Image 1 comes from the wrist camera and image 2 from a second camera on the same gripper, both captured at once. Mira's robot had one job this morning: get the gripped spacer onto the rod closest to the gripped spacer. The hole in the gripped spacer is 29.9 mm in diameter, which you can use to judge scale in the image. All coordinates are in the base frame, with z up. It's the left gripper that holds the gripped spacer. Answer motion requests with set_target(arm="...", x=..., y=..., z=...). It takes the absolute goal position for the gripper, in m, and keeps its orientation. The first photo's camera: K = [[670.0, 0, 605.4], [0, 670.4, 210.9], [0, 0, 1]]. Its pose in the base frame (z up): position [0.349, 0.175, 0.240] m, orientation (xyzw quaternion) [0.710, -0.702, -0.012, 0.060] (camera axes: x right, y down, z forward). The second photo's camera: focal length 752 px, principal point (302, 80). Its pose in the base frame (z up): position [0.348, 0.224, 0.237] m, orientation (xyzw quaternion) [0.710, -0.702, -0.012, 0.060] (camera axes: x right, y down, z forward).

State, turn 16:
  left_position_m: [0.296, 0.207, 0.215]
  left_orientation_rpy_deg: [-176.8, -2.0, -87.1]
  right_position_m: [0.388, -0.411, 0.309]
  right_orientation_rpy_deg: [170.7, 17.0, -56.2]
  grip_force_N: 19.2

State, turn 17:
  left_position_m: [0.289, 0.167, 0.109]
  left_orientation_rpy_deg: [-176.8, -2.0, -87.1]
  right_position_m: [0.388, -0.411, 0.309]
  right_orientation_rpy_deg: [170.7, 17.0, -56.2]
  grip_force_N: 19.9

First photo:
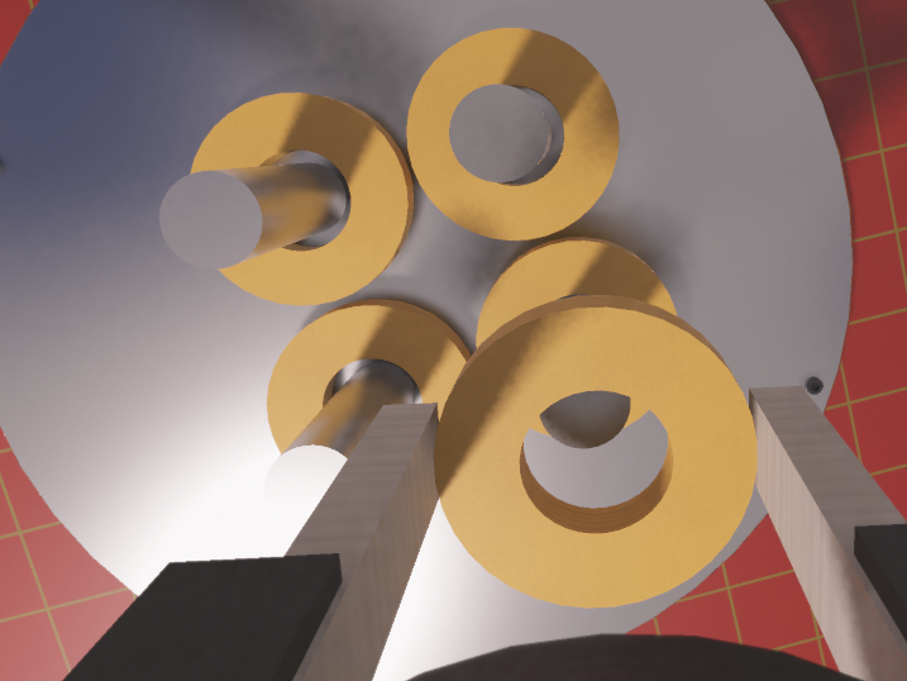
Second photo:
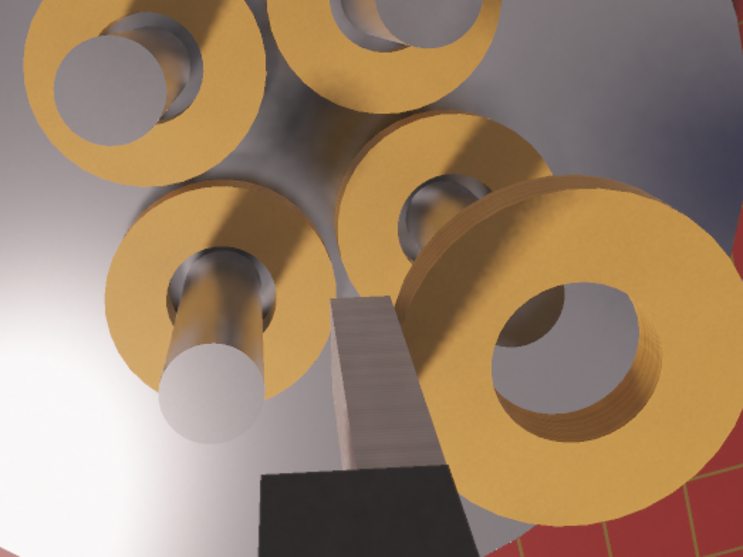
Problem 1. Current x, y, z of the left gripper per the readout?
[0.289, 0.167, 0.109]
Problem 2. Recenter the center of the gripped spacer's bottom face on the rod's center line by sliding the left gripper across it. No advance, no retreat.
set_target(arm="left", x=0.289, y=0.169, z=0.109)
